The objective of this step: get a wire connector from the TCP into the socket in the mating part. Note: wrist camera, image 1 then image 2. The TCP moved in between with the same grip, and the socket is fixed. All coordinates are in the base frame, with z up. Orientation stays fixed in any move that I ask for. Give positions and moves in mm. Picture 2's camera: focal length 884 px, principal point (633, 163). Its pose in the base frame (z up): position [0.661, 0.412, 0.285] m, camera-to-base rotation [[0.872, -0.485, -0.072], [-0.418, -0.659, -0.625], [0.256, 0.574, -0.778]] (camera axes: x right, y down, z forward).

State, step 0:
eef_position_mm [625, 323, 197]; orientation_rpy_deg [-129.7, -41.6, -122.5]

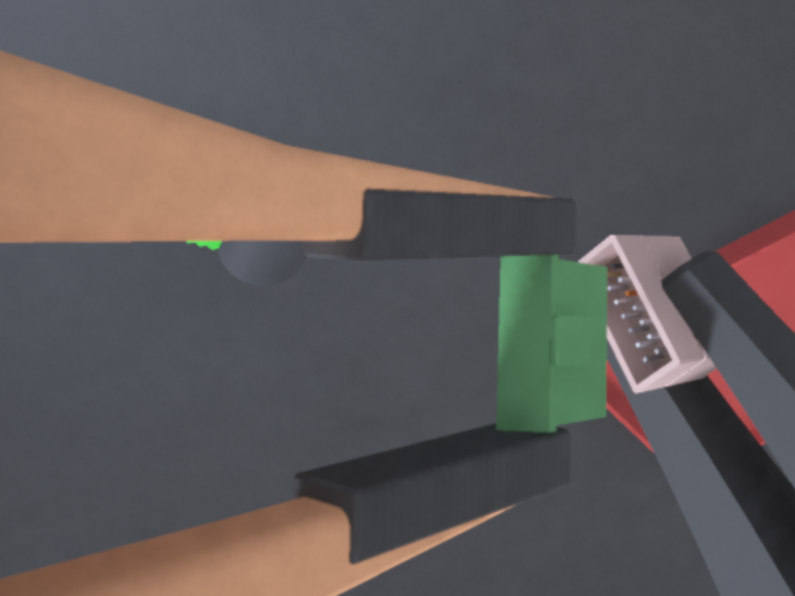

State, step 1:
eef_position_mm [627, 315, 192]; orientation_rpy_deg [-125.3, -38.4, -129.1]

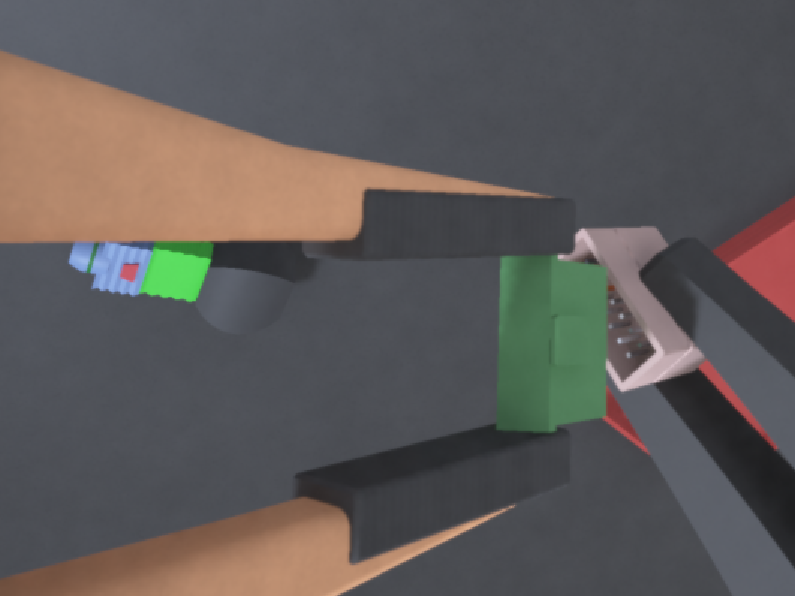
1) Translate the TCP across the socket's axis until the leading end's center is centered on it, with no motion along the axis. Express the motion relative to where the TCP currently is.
[1, 3, -4]
